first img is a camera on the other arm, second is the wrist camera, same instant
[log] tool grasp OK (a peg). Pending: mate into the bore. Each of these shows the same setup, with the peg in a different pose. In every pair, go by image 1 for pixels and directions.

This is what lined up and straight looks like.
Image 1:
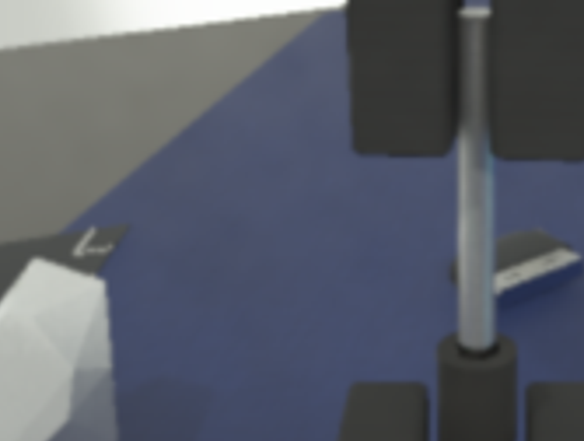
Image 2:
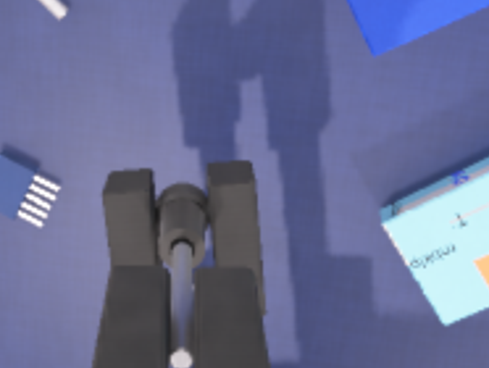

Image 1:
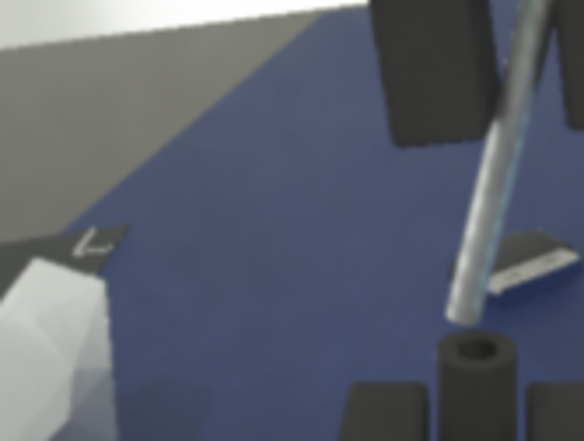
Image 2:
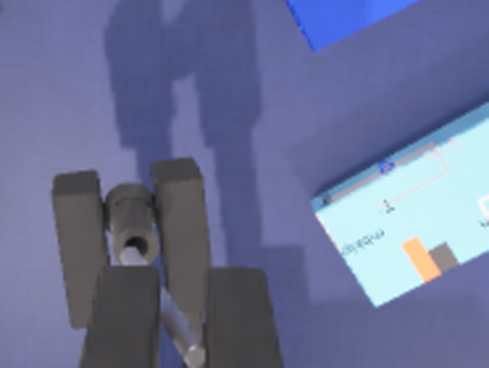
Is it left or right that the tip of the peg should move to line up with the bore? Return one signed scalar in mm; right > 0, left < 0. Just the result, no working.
1.8
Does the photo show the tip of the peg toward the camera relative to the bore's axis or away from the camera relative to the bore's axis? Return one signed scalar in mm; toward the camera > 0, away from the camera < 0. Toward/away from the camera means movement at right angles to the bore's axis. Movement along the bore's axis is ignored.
-0.5

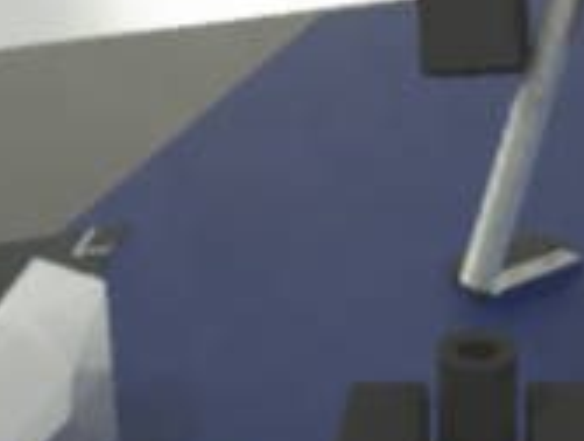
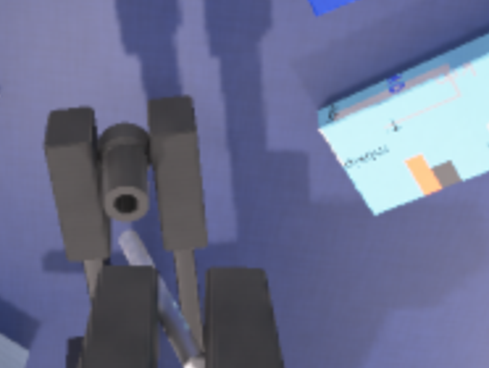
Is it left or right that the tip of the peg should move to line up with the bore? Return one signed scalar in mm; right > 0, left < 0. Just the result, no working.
0.0
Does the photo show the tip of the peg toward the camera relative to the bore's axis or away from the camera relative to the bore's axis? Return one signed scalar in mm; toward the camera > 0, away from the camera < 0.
1.6

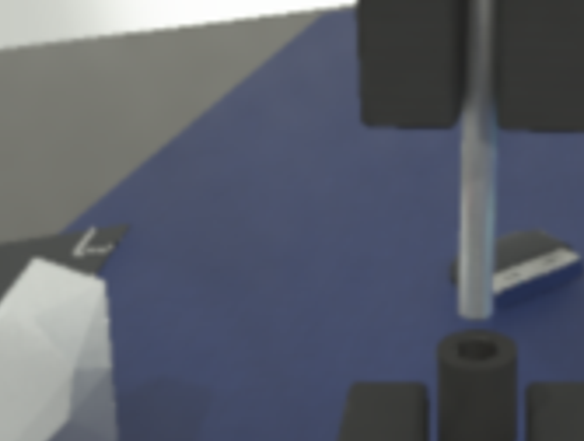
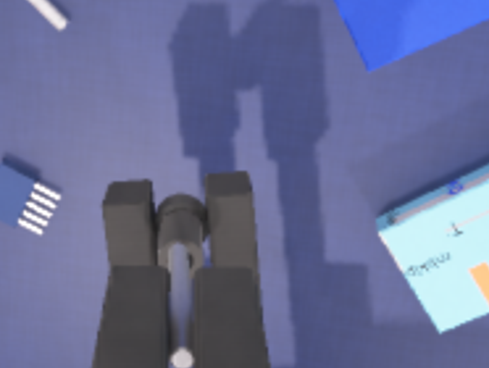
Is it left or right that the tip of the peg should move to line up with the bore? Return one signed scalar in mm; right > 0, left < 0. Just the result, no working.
0.1
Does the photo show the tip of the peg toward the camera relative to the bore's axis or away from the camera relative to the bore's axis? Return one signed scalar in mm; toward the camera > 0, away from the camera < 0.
-3.7
